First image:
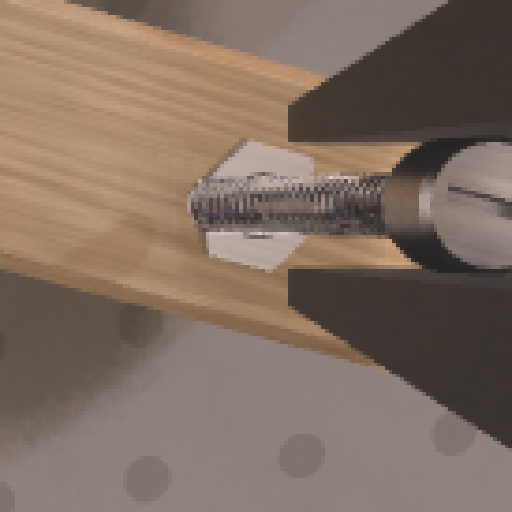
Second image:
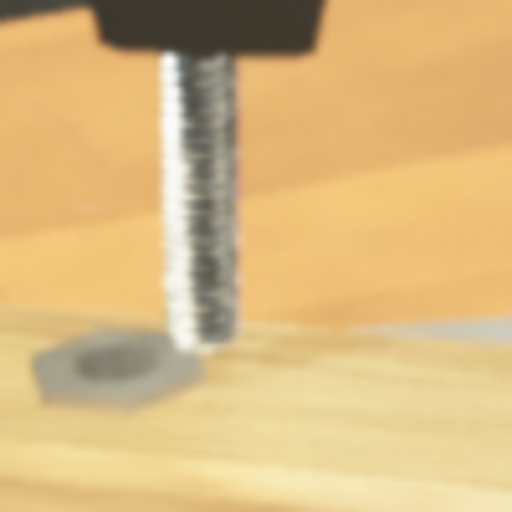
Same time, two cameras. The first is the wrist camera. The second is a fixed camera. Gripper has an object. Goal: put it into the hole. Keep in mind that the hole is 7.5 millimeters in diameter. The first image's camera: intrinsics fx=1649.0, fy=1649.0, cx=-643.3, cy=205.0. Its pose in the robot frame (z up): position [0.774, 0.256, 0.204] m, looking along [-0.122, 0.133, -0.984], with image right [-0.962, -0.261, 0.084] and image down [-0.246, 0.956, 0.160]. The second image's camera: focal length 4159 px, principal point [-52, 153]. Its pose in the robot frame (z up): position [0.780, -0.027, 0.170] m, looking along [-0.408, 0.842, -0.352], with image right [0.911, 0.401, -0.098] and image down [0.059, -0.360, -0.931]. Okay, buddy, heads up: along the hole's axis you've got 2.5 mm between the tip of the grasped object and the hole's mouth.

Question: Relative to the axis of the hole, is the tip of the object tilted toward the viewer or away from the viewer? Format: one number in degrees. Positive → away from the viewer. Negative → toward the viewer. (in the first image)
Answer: 7

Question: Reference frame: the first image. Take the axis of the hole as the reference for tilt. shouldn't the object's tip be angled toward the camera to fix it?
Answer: yes

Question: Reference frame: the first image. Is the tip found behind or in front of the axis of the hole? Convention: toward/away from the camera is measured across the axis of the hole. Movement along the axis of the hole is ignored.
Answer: in front

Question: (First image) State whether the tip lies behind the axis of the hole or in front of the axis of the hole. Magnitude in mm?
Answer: in front, 7.1 mm
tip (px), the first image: [211, 205]
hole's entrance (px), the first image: [260, 206]
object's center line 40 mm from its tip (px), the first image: [460, 205]
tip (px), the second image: [202, 334]
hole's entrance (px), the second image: [116, 362]
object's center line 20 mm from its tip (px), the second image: [200, 118]
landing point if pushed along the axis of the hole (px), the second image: [205, 363]
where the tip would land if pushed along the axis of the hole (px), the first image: [198, 201]
